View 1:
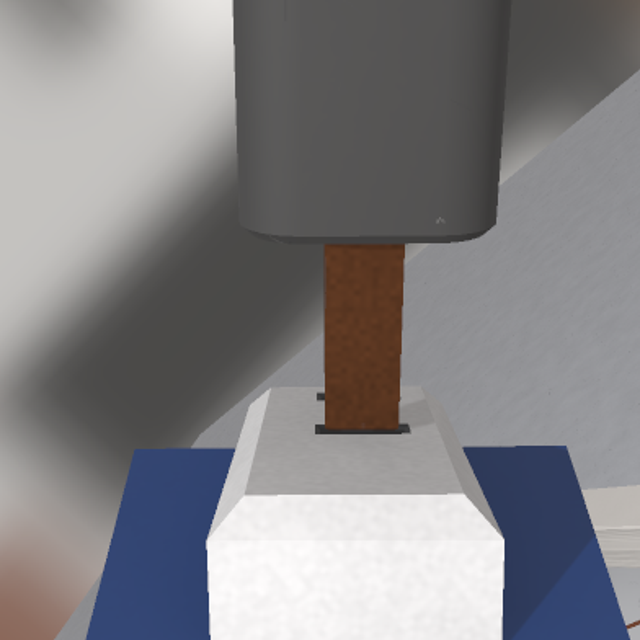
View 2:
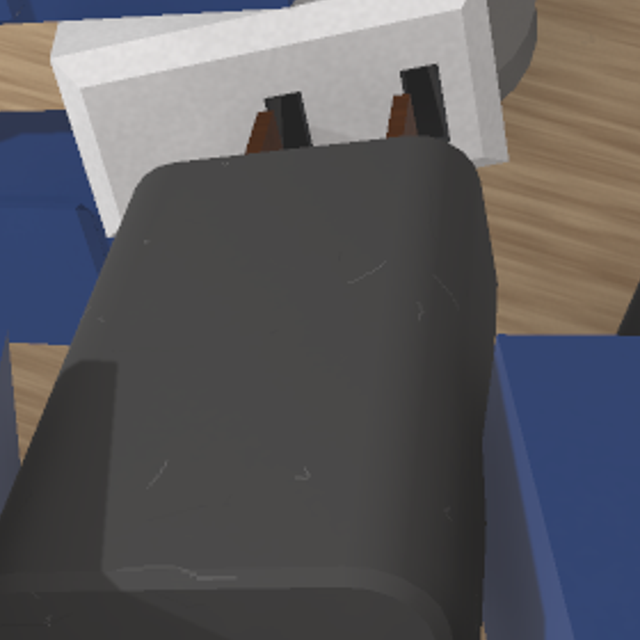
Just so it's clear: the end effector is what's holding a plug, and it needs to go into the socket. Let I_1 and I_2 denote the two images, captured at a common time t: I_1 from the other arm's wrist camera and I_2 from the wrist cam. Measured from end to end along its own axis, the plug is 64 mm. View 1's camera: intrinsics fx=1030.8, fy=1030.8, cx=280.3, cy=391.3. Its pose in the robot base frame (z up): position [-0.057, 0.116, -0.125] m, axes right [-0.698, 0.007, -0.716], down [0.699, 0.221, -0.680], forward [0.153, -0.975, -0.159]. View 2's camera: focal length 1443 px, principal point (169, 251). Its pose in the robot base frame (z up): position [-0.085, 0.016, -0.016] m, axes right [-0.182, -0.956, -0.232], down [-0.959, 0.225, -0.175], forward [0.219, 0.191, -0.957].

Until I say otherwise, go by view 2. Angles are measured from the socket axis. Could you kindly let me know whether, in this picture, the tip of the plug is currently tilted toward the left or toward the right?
The tip is tilted toward the right.
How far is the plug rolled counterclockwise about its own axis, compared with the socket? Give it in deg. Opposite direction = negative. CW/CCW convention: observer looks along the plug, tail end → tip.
1
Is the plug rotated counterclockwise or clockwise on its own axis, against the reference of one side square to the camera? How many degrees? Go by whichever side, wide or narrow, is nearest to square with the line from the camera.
Counterclockwise, 22 degrees
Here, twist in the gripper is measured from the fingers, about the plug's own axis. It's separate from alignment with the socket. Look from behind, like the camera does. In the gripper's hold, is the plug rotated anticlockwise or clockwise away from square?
It's rotated anticlockwise by 14 degrees.
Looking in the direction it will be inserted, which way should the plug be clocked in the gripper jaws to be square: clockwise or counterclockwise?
Clockwise
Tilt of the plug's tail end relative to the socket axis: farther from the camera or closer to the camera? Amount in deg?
Farther, 1 degree
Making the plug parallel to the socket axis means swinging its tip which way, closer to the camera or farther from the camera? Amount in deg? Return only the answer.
Farther, 1 degree
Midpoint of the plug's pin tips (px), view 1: (358, 399)
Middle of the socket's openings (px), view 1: (360, 411)
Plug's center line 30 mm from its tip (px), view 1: (364, 58)
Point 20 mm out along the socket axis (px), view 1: (359, 195)
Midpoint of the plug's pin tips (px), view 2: (339, 130)
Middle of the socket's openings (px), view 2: (357, 120)
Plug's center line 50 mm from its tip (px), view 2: (251, 524)
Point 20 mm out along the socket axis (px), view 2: (374, 235)
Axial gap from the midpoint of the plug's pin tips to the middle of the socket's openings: 1.6 mm
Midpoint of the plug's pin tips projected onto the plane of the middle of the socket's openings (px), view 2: (338, 121)
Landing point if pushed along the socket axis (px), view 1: (358, 416)
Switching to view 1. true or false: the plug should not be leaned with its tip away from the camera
true
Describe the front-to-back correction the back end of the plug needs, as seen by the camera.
Leaning away from the camera
